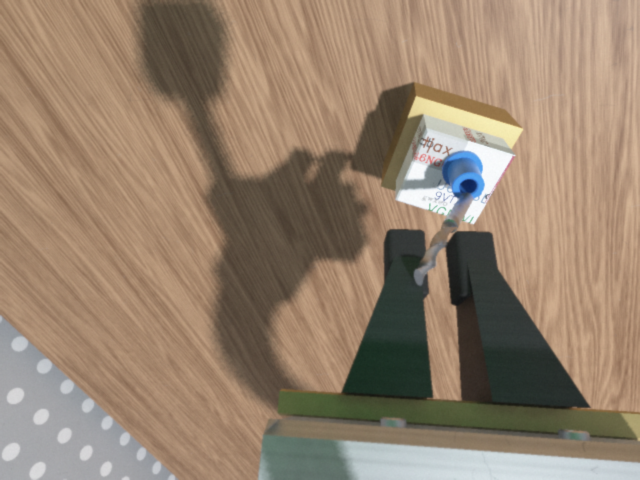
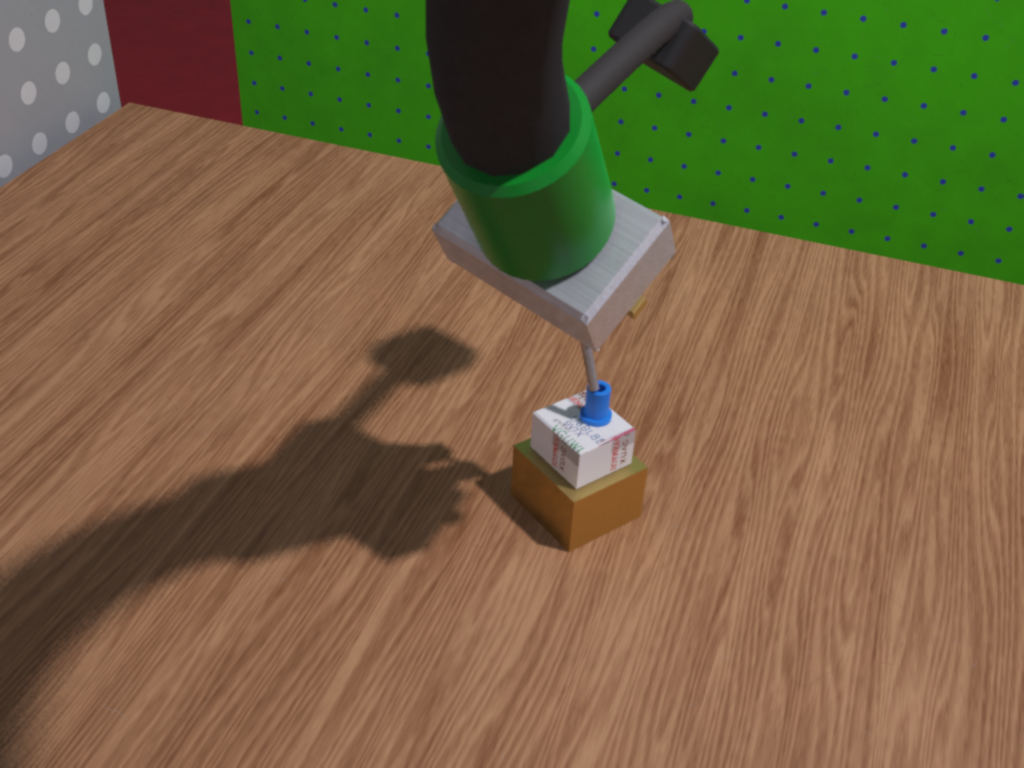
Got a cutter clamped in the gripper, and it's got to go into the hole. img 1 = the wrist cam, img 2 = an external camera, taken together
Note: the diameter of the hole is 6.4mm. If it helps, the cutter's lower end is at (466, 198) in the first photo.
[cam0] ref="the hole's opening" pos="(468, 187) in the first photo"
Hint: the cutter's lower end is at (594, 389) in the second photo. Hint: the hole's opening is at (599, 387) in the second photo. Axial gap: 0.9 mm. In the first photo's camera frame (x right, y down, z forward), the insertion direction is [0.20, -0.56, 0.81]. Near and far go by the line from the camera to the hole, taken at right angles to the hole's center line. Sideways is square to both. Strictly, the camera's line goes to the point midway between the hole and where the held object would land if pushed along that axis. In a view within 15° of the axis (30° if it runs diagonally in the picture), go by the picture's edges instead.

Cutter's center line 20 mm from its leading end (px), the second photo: (587, 351)

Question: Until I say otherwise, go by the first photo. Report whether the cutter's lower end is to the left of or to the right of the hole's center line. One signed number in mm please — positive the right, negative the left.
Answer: -1.7

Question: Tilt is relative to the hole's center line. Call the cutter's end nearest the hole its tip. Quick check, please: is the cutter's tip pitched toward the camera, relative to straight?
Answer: No

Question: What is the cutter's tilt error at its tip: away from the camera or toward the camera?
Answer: The tip is off by 12° away from the camera.

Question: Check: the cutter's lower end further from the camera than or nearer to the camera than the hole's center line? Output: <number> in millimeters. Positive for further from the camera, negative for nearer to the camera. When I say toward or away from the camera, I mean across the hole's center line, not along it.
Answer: 3.9
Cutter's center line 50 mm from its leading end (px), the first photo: (428, 260)
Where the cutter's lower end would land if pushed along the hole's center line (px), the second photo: (594, 391)
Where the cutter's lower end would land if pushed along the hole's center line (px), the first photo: (466, 197)
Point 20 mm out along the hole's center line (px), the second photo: (602, 353)

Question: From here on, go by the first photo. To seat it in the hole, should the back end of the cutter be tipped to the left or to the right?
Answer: right
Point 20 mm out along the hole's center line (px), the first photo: (477, 212)
